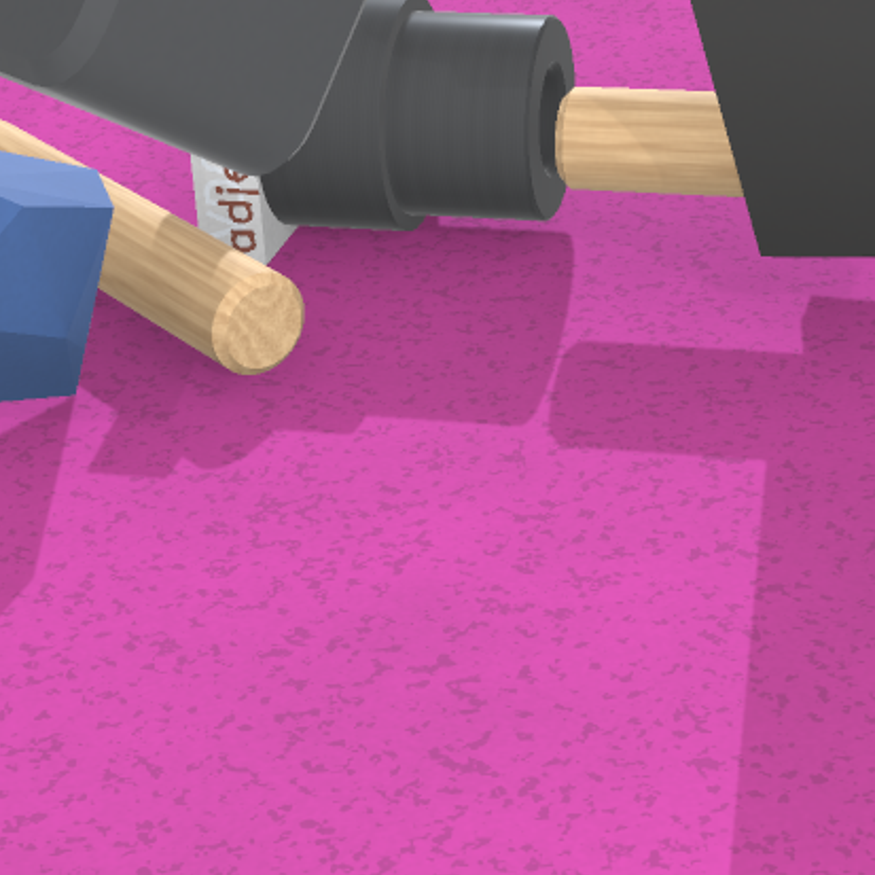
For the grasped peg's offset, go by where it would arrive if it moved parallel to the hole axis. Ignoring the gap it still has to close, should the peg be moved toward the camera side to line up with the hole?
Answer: No
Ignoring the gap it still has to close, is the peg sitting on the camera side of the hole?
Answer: Yes
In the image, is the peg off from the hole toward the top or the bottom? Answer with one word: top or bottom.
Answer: bottom
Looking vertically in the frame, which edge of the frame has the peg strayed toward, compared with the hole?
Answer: The bottom edge
